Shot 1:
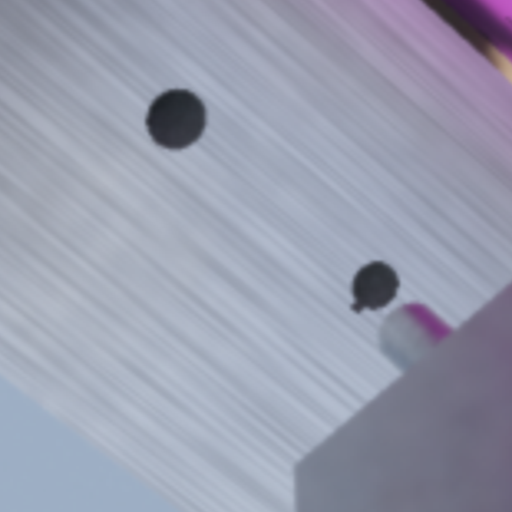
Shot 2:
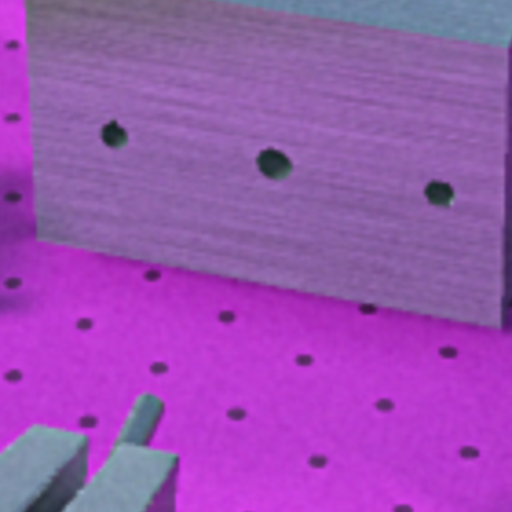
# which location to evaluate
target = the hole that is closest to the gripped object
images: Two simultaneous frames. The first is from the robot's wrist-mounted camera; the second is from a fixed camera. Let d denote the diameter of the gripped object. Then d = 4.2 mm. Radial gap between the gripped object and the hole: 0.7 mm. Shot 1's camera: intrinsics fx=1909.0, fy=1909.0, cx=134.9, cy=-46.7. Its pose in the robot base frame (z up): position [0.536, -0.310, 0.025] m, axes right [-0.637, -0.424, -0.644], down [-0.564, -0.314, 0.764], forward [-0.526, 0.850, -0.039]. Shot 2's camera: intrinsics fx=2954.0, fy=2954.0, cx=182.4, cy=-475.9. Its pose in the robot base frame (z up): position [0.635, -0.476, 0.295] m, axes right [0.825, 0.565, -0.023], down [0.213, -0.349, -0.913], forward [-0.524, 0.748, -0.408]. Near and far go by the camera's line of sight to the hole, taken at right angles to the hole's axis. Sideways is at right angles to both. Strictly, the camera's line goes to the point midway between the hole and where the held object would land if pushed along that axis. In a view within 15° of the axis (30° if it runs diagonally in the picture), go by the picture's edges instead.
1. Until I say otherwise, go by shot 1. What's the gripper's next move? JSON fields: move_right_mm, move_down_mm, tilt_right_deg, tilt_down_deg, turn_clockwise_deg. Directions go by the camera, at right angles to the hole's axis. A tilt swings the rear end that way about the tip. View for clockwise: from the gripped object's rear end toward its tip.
{"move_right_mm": -0.4, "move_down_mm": -0.6, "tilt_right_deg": 0, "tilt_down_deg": 0, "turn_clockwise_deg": 0}
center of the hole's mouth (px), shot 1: (176, 119)
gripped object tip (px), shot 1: (410, 335)
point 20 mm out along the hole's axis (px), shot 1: (239, 176)
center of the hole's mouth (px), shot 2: (274, 164)
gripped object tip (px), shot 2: (150, 406)
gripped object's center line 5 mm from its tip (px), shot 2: (138, 430)
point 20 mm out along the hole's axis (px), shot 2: (234, 245)
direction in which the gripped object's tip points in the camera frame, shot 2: [0.31, -0.40, 0.86]
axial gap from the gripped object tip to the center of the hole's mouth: 55.7 mm
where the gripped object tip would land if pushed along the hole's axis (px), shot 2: (270, 162)
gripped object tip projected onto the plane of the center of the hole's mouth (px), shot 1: (180, 125)
